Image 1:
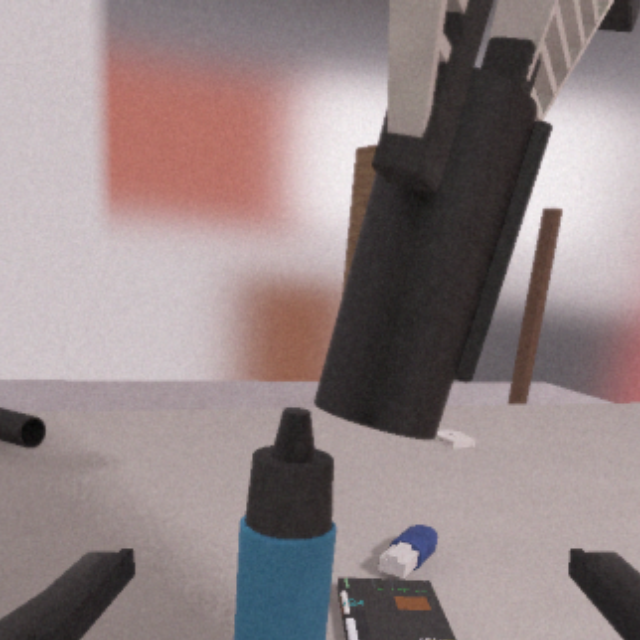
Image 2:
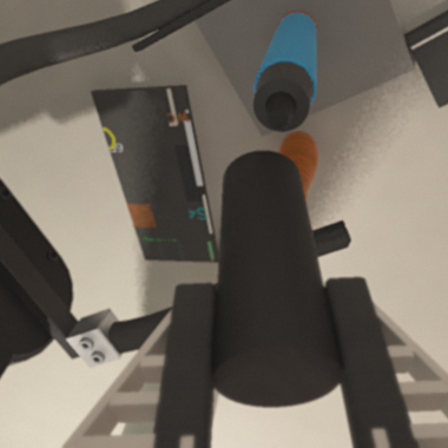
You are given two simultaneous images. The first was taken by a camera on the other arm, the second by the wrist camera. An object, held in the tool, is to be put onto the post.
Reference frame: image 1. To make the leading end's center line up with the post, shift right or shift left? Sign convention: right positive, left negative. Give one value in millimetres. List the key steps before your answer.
Leading end at (374, 420), post at (297, 410)
Gap along the axis ≈ 2.0 mm
Pushed straight on, it lands at (372, 433)
Its miss has a component of 77.5 px right
Scale that way ≈ 6.25 px/mm
Offset = 77.5 / 6.25 = 12.4 mm
Answer: -12.4
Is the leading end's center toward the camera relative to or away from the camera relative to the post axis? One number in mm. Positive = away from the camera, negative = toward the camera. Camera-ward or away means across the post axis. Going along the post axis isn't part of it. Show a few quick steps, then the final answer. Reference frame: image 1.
Image 1: leading end at (374, 420), post at (297, 410)
Image 2: leading end at (261, 181), post at (278, 119)
Let g be the gap along the axis, d the offset away from image 1's camera, and s the offset to the right in image 1
s ≈ 12.4 mm
In image 1 it looks -0.6 mm out along the axis: 0.97 g + 0.23 d - 0.01 s = -0.6
In image 2 it looks -0.8 mm across the axis (right is positive): 0.8 d + 0.6 s = -0.8
Solving: g = 2.0 mm, d = -10.3 mm
Answer: -10.3
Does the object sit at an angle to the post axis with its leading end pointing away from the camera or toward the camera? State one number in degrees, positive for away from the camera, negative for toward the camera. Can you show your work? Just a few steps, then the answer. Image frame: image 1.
If it were straight, the object would be seen about 77° from end-on
It's seen about 83° from end-on
Its back end leans 83 - 77 = 6° away from the camera, so its leading end points toward the camera
Answer: -6
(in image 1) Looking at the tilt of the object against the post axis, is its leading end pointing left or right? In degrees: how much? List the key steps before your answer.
Leading end at (374, 420)
30 mm back along its center line: (433, 218)
If it were straight, that would be at (398, 208)
The difference has a component of 37.8 px right
At about 7.14 px/mm, that's 37.8 / 7.14 = 5.3 mm
Its back end leans asin(5.3 / 30) = 10° that way, so its leading end points left
Answer: left, 10 degrees
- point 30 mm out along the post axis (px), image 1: (311, 219)
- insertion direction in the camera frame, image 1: [-0.10, 0.94, 0.32]
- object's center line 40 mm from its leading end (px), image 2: (274, 338)
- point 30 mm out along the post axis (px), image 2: (262, 194)
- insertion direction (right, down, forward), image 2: [0.15, -0.50, 0.85]
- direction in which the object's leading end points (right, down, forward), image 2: [-0.02, -0.60, 0.80]
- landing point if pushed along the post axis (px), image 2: (262, 177)
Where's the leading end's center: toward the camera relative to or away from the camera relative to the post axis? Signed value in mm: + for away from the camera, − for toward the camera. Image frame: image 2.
16.1
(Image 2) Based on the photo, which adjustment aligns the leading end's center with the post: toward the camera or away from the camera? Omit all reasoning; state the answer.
toward
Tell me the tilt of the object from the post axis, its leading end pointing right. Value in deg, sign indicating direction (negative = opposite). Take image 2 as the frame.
-11
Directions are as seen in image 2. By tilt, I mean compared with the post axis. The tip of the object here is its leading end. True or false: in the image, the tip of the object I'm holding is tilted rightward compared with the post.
False
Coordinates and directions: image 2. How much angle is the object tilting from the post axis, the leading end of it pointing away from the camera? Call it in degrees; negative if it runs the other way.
-5
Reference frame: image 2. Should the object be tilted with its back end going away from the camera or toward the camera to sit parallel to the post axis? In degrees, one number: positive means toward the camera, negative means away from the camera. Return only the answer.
5
